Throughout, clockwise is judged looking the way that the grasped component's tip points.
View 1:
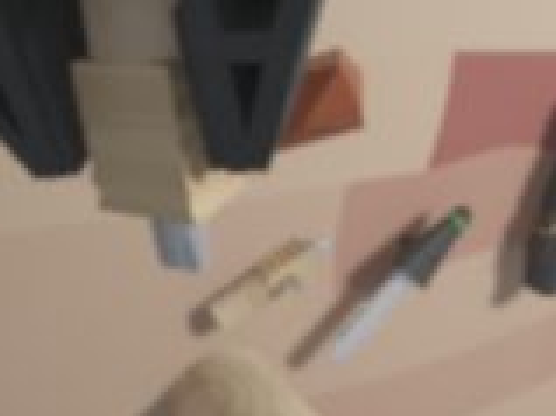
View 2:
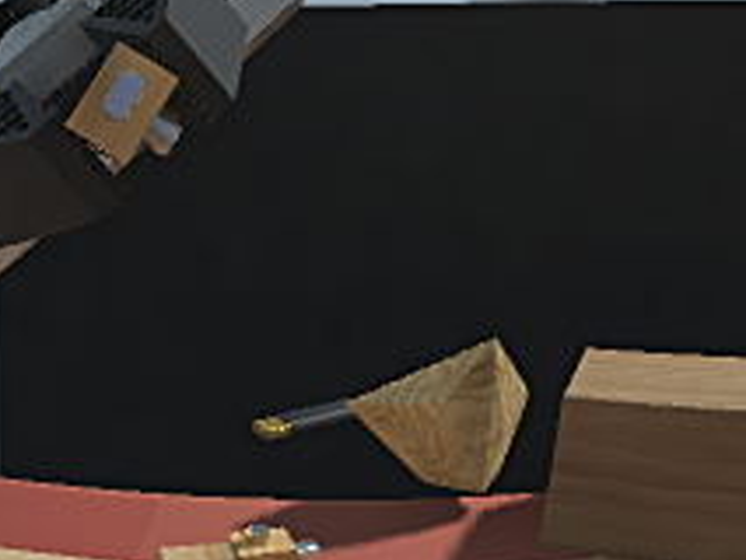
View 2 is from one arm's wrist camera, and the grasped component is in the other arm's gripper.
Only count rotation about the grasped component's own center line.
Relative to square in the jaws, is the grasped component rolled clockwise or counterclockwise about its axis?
clockwise
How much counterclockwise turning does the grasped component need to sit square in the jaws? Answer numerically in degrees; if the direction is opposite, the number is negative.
+17
